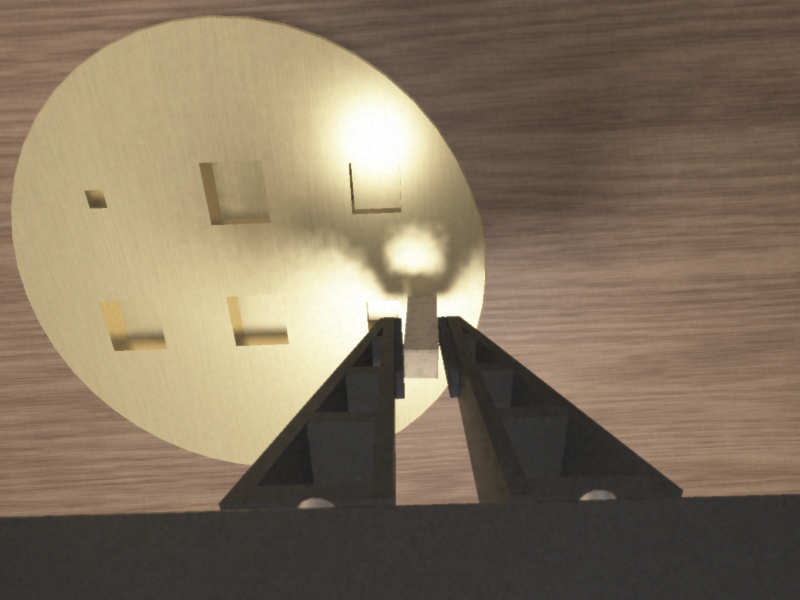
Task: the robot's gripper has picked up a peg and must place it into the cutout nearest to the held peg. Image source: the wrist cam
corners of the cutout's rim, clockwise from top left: [365, 301], [398, 300], [399, 329], [367, 331]
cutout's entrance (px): [382, 316]
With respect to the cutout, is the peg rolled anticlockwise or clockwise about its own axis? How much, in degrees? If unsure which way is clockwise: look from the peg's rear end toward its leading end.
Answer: clockwise, 1°
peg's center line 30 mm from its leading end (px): [420, 360]
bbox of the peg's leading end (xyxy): [409, 297, 435, 319]
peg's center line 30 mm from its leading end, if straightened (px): [428, 350]
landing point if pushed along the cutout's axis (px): [421, 305]
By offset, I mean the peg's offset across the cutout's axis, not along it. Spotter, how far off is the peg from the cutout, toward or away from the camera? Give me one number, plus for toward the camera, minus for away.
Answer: +3.2 mm
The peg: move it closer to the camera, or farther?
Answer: Farther
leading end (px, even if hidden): [422, 308]
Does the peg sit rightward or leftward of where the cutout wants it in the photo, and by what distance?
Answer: Rightward, 13.8 mm
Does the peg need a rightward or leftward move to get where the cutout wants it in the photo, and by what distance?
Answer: Leftward, 13.8 mm
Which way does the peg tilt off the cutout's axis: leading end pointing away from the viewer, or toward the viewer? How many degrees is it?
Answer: toward, 7°
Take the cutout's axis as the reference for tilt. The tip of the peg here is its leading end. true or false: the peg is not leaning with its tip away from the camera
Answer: true
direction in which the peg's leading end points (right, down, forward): [0.06, -0.48, 0.88]
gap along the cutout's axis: 2.4 mm
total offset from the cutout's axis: 14.2 mm
